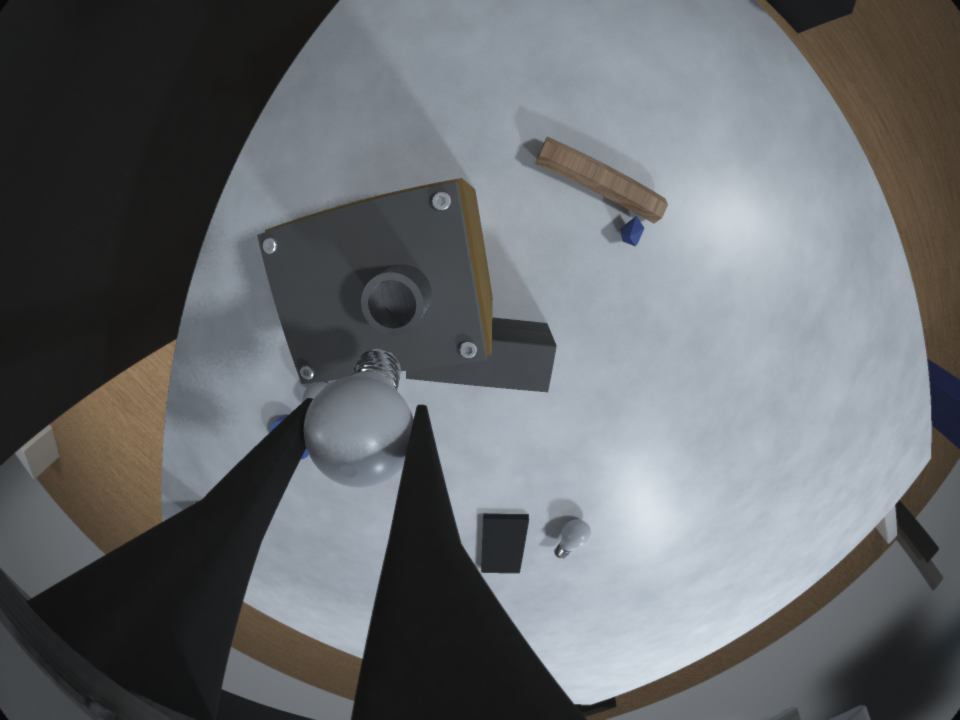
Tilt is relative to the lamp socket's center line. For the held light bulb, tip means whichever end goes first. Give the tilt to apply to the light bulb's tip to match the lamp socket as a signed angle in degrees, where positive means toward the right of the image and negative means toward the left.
+7°
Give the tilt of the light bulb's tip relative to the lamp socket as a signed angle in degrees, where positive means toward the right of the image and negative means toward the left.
-7°
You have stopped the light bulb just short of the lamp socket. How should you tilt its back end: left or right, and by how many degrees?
Left, 7°
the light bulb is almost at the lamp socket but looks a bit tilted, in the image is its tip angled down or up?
its tip is angled up.
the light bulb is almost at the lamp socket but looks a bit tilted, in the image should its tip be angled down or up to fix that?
its tip should be angled down.
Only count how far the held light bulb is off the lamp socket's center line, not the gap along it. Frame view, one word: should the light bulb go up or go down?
up
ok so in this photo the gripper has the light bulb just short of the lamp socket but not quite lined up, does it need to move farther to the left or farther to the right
farther to the right
